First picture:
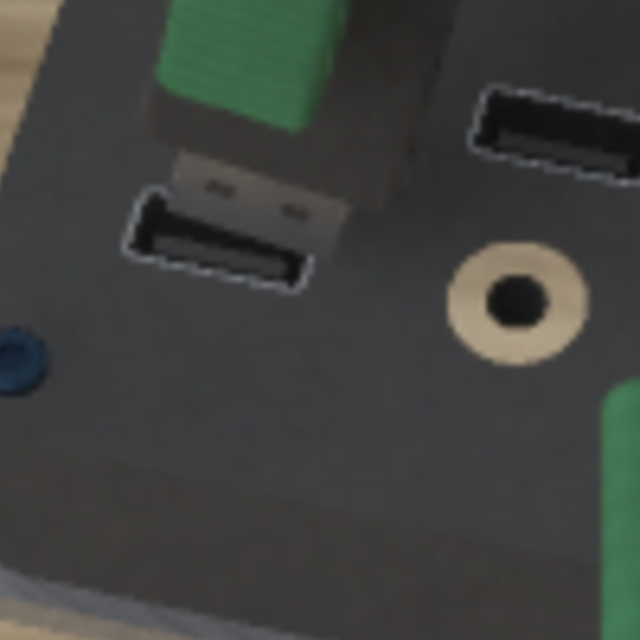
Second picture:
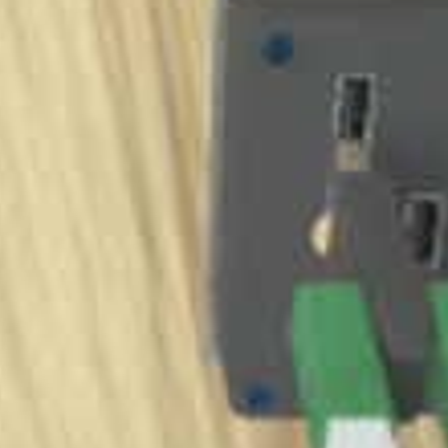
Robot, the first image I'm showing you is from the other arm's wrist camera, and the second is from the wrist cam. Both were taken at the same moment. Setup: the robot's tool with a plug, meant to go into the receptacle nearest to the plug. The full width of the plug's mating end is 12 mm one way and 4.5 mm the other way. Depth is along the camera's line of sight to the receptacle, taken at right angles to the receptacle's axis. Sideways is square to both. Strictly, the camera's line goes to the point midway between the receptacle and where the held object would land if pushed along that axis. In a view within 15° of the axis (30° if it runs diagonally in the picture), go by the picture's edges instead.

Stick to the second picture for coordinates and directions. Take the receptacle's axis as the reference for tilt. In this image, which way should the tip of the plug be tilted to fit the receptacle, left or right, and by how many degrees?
Left, 6 degrees
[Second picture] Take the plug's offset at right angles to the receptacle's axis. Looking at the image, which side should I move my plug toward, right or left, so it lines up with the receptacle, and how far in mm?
Right, 5.5 mm
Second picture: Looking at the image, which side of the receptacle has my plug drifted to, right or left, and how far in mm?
Left, 5.5 mm
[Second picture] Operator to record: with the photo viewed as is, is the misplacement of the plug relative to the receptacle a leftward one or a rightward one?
Leftward
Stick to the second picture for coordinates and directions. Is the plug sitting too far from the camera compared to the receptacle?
Yes
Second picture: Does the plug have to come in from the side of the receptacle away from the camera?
Yes
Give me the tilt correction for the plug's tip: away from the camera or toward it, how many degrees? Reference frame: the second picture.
Away from the camera, 10°
